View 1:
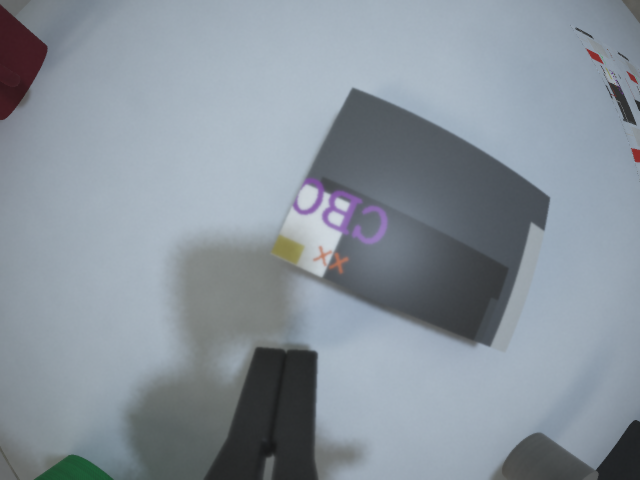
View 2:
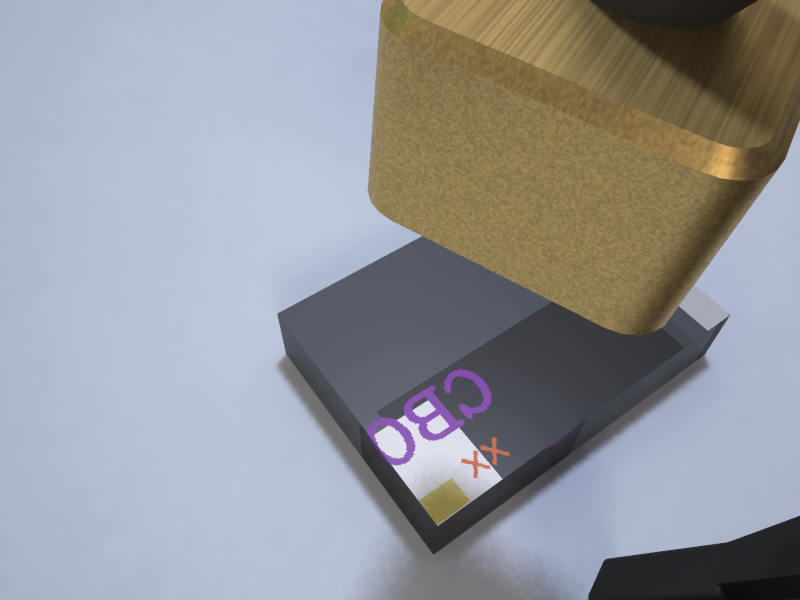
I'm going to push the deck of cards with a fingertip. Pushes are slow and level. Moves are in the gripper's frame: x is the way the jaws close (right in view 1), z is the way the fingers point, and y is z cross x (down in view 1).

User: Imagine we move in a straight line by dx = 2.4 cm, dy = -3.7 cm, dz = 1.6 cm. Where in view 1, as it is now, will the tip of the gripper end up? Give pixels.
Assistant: [365, 240]

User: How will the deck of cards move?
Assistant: It slides, and turns clockwise by about 10° (seen from above).
